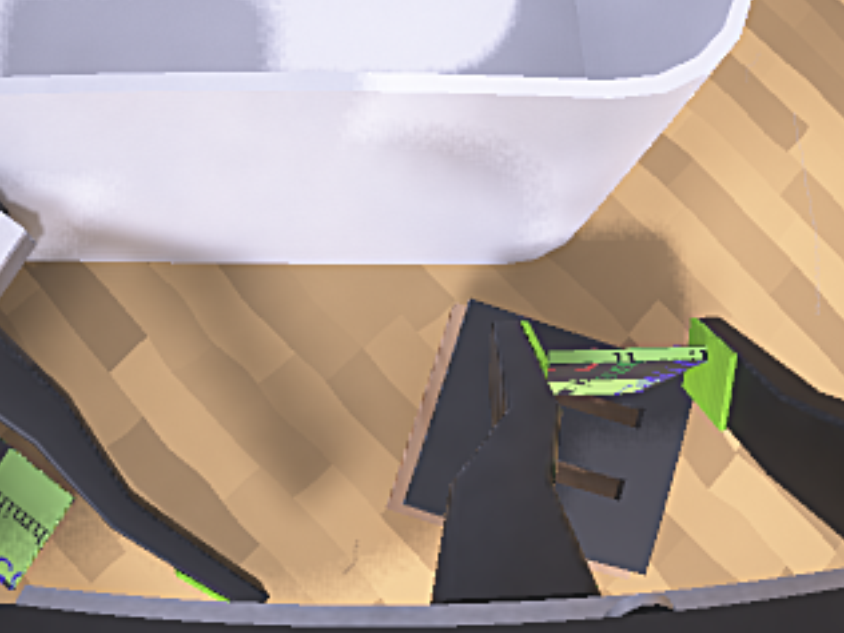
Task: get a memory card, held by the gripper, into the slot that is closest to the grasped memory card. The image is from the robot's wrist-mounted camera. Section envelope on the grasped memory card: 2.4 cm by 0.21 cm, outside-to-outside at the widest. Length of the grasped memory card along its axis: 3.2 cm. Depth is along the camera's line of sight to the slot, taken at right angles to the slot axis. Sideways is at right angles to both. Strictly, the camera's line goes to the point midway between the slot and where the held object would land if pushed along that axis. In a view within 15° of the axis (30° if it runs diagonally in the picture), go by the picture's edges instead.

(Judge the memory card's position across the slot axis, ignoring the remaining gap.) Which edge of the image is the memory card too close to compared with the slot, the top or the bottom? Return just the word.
top
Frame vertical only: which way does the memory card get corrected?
Toward the bottom
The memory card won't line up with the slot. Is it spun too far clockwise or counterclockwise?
It's spun 19° too far counterclockwise.
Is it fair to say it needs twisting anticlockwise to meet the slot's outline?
No
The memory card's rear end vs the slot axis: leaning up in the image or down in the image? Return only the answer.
up
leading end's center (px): (571, 388)
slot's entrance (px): (577, 398)
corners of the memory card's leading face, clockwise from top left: (501, 384), (638, 380), (639, 392), (501, 396)
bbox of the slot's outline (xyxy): [506, 366, 645, 429]
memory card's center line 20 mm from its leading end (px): (601, 370)
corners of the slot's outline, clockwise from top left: (512, 366), (645, 408), (639, 429), (506, 387)
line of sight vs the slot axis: 17°
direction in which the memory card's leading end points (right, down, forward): [0.00, 0.32, 0.95]
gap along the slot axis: 8.1 mm
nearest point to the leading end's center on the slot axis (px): (590, 393)
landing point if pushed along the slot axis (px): (559, 394)
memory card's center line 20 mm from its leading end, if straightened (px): (607, 371)
